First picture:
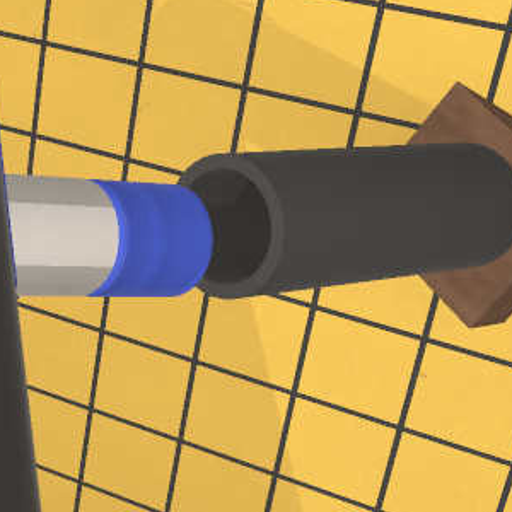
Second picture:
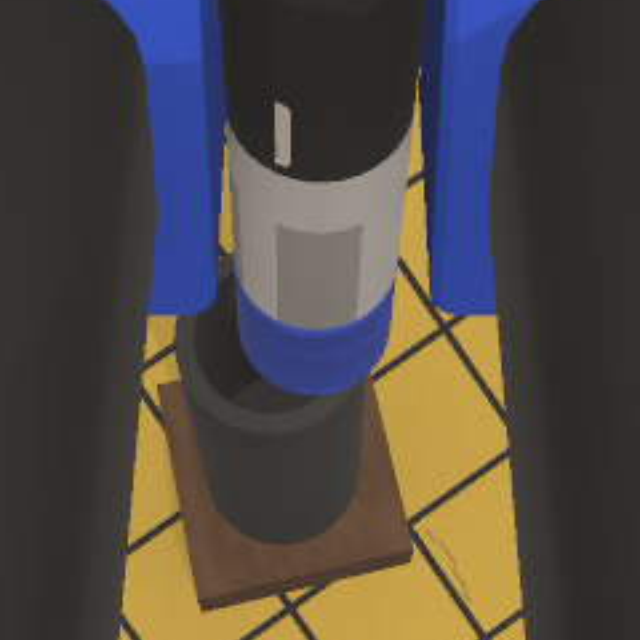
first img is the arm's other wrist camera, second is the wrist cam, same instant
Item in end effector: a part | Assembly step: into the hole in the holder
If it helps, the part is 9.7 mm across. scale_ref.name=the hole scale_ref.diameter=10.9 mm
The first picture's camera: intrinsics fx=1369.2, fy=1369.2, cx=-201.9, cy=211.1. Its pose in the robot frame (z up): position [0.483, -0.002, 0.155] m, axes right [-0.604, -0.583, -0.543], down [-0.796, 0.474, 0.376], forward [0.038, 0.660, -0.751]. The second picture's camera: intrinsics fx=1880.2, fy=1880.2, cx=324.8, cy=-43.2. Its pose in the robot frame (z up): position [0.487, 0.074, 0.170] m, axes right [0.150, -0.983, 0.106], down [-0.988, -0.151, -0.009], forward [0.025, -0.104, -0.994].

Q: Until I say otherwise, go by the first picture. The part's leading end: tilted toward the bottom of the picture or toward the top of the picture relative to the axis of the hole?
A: Down
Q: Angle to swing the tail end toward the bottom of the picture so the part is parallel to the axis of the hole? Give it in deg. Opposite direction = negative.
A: 5
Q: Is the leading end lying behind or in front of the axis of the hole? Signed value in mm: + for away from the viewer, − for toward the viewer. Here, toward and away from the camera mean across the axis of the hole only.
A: -4
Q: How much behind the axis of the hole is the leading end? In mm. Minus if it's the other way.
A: -4
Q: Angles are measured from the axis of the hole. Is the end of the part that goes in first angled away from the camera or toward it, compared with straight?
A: toward
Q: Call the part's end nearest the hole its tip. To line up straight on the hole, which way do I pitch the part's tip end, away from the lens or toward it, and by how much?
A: Away from the lens, 2°
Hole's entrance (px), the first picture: (222, 226)
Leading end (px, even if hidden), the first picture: (177, 240)
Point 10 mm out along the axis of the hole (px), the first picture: (147, 233)
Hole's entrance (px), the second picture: (271, 336)
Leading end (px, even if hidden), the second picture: (314, 328)
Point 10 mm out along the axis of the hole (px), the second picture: (267, 291)
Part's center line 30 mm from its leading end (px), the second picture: (319, 98)
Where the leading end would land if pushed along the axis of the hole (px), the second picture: (315, 373)
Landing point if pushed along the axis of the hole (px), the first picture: (258, 233)
